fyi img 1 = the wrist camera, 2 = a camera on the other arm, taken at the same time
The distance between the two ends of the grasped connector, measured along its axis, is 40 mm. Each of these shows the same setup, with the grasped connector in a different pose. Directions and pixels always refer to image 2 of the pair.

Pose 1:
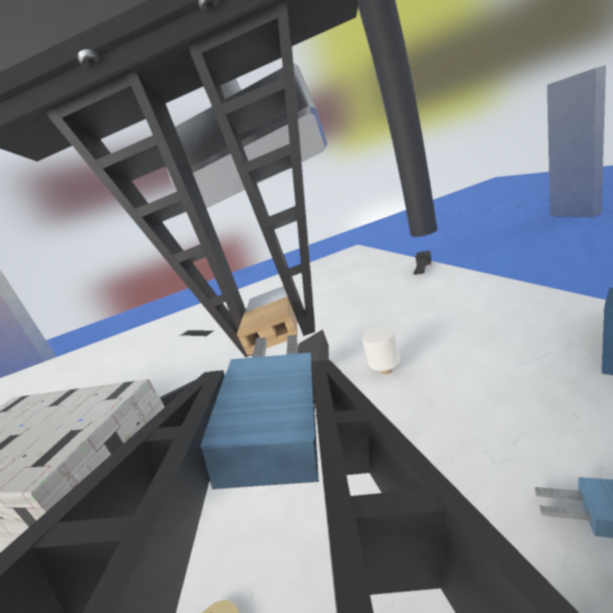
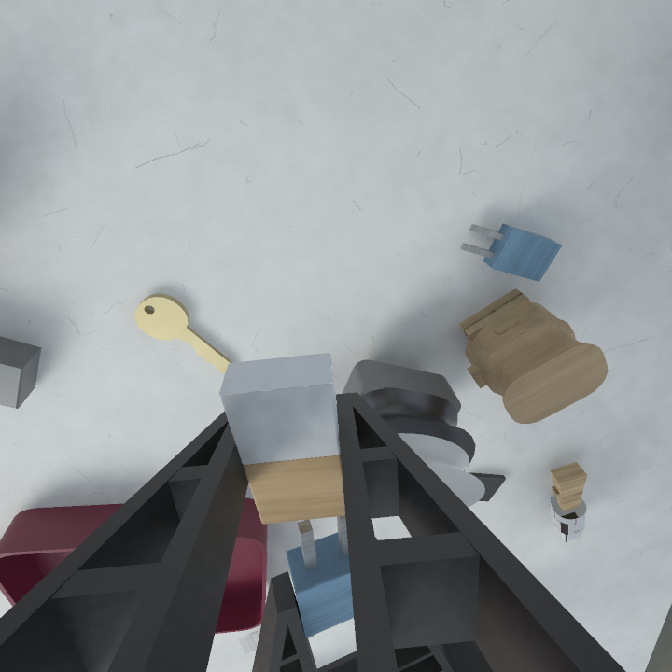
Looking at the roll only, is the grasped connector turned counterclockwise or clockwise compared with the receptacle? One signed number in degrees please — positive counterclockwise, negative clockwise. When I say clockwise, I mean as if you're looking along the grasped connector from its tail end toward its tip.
-16
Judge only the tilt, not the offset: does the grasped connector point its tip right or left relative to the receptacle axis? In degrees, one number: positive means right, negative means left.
2
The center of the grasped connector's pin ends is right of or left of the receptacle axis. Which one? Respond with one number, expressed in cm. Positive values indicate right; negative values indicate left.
0.31
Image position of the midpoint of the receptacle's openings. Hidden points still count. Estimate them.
[304, 501]
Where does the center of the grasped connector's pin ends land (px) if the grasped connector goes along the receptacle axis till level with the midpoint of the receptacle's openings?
[321, 499]
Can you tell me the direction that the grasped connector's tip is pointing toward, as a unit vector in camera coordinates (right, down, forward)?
[-0.04, -0.81, -0.58]
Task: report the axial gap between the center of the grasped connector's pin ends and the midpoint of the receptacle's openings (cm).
0.62 cm

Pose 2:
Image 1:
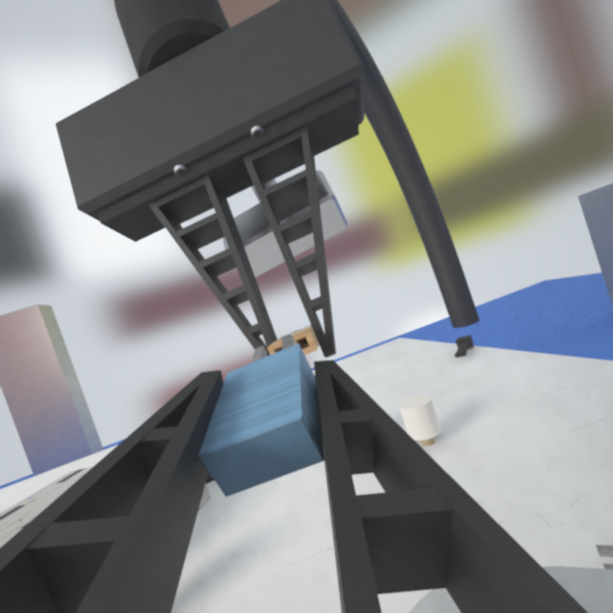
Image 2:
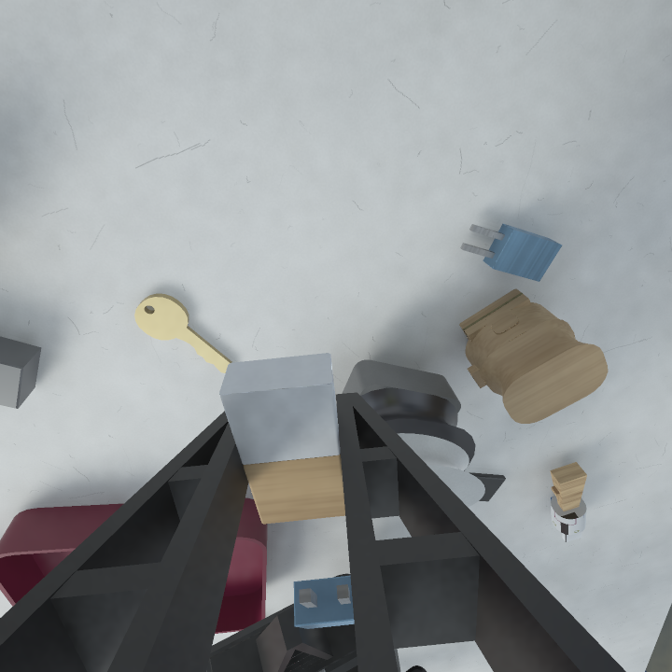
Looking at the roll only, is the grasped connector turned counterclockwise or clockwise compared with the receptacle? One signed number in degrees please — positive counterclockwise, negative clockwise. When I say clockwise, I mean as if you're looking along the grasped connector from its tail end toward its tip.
0
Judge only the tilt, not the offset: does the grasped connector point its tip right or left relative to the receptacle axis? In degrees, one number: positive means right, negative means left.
-3
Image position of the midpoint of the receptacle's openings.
[304, 501]
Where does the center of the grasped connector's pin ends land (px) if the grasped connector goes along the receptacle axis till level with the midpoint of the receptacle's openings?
[309, 524]
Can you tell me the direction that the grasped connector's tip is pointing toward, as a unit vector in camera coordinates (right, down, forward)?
[-0.07, -0.62, -0.78]
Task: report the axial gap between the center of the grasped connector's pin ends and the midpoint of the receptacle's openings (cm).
2.53 cm

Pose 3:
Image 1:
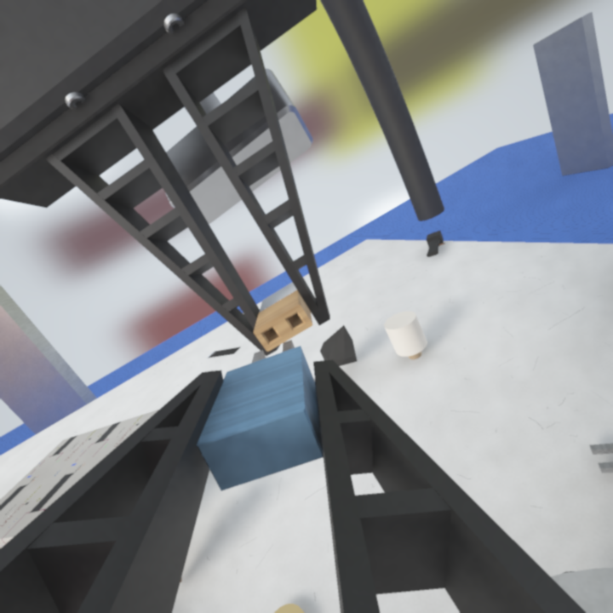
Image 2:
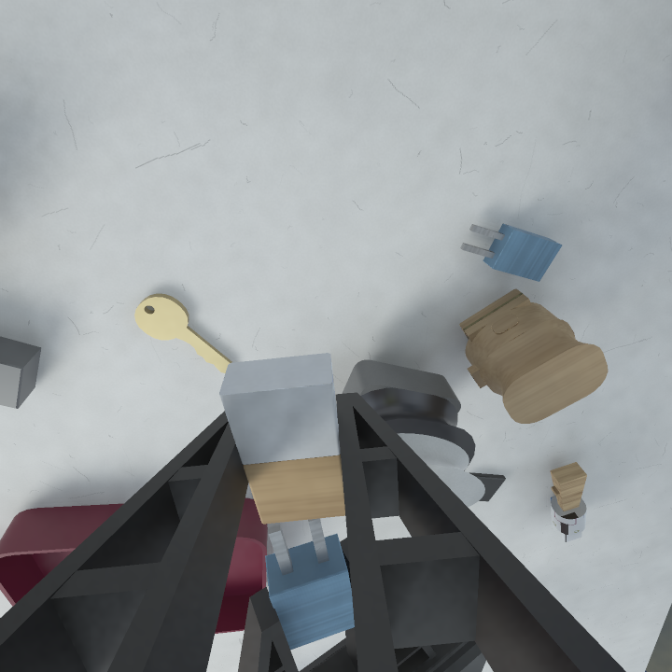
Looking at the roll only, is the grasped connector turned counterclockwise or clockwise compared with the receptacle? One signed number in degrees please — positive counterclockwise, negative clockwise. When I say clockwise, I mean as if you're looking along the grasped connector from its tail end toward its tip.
-12
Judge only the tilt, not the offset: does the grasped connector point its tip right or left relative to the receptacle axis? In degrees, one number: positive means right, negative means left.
-1
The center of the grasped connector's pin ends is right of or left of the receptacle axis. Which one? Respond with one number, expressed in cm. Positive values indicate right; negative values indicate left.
-0.29
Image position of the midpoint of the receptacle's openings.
[304, 501]
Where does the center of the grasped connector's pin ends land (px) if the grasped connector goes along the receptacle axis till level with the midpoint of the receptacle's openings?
[287, 496]
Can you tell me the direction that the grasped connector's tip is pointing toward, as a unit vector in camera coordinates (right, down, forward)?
[-0.12, -0.86, -0.50]
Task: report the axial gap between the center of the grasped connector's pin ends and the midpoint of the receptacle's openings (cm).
0.81 cm
